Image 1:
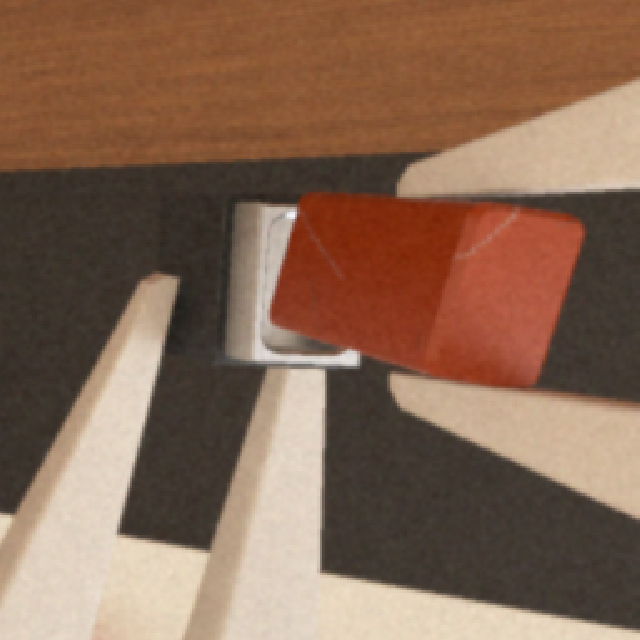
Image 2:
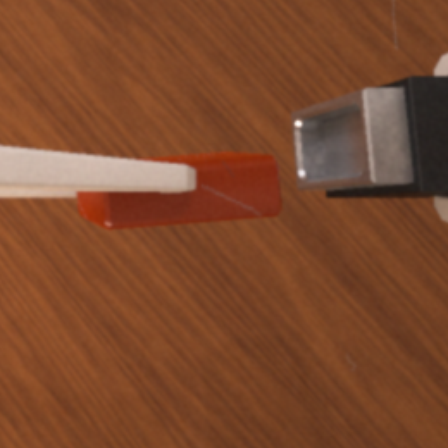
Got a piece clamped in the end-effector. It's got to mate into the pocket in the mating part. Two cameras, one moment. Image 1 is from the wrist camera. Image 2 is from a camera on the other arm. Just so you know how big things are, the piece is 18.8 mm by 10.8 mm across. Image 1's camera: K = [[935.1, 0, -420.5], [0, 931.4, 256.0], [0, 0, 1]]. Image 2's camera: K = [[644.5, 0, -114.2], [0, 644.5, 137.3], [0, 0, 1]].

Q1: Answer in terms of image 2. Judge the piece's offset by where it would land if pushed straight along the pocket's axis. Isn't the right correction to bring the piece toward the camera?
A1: Yes

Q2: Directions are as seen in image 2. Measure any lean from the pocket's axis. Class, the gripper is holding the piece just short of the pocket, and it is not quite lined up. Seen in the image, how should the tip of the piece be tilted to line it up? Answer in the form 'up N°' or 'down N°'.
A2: down 4°

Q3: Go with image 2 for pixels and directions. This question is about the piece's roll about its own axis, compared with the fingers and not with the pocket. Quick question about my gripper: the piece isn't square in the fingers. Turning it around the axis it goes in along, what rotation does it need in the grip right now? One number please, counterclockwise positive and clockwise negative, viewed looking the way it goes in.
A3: 9°

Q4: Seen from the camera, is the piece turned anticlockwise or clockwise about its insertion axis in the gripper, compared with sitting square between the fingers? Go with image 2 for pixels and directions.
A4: Clockwise

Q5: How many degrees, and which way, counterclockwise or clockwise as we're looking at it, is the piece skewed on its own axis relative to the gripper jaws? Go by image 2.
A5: 9 degrees clockwise

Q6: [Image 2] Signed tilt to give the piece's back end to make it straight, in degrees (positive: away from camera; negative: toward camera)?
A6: +4°

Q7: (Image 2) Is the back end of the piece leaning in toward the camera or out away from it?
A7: toward

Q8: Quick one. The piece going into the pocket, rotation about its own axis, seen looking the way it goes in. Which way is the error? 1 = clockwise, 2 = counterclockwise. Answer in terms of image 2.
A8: 1

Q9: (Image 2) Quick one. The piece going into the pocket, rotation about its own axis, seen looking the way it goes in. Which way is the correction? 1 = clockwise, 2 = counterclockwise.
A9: 2

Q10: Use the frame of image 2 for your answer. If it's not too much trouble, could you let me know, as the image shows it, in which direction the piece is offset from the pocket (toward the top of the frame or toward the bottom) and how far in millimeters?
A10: Toward the bottom of the frame, 7 mm

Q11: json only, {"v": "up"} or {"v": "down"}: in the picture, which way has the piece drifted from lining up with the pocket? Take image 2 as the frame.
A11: {"v": "down"}
